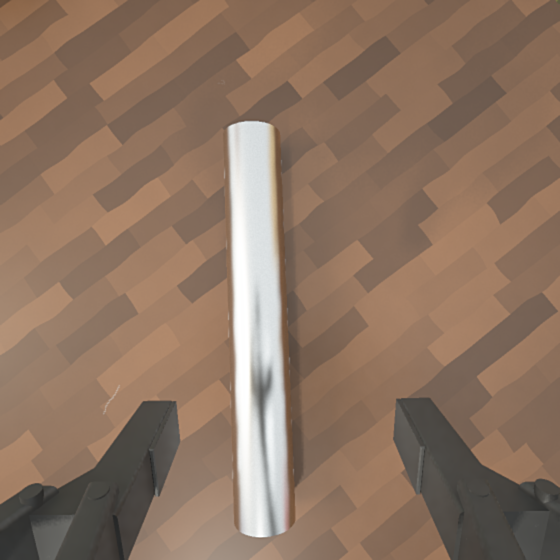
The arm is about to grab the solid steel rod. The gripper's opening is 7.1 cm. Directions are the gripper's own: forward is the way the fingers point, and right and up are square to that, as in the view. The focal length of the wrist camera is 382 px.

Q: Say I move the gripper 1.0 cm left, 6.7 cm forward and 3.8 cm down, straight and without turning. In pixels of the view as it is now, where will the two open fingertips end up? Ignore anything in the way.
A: (198, 404) and (333, 403)

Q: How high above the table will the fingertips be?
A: -0.8 cm

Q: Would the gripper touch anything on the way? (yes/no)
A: yes
